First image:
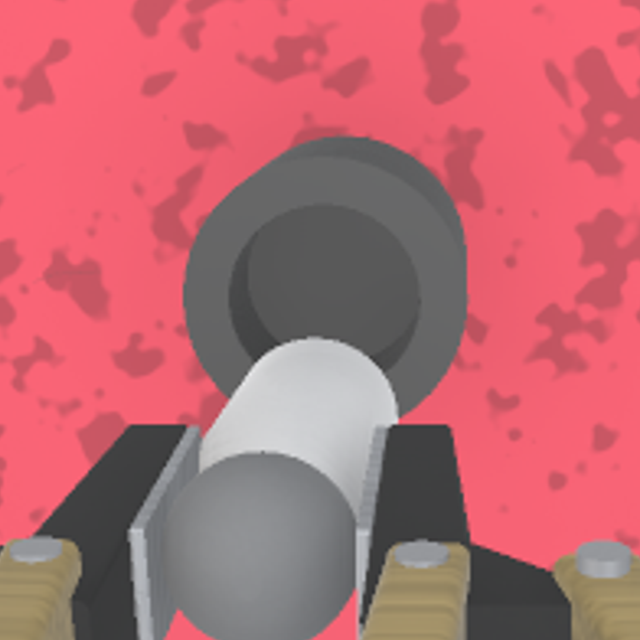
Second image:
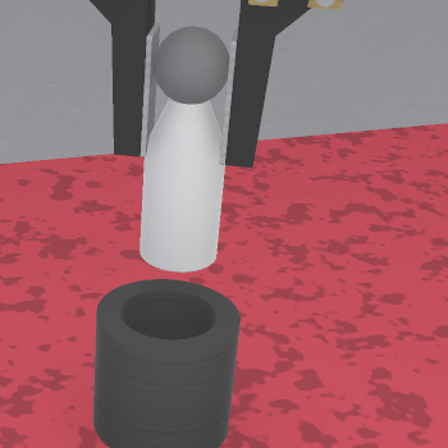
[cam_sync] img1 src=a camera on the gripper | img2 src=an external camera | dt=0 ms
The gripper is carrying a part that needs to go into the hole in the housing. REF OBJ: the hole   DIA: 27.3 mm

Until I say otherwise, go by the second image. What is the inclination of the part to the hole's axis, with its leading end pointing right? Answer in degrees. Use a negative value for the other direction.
0
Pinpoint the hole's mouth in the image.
(168,313)
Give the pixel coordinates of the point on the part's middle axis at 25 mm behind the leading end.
(183,174)
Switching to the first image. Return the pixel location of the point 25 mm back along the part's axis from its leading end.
(296,467)
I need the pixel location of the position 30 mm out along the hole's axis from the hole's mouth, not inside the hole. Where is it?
(301,347)
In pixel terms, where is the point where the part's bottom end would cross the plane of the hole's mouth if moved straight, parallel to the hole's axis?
(324,394)
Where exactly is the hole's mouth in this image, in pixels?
(324,300)
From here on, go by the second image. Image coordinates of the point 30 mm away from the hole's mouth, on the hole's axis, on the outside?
(175,217)
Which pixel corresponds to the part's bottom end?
(178,253)
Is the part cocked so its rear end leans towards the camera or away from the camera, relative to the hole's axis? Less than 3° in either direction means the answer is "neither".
neither
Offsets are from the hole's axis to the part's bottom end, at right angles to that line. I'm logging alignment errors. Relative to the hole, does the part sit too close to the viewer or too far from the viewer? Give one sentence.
It sits too far from the viewer.
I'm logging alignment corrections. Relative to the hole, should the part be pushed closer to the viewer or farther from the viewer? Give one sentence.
It should be pushed closer to the viewer.
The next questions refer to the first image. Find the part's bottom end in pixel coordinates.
(316,417)
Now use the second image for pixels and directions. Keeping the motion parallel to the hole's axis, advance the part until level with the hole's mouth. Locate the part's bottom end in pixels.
(175,290)
